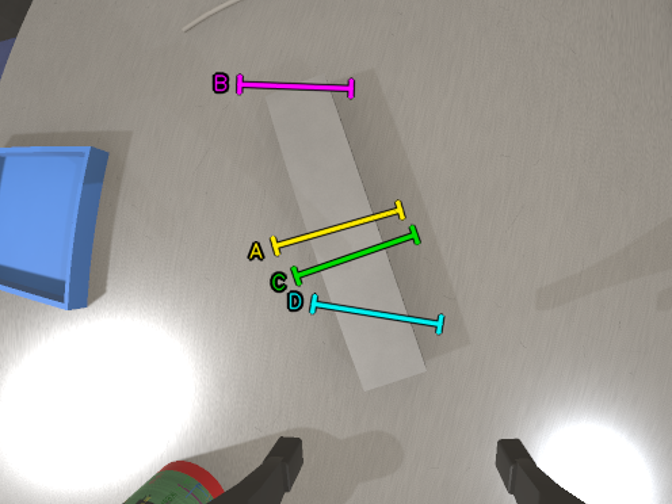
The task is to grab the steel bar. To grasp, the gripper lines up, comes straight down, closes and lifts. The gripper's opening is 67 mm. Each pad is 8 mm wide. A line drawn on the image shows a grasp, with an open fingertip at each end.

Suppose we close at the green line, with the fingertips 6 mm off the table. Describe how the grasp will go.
It's held firmly, and lifts cleanly.
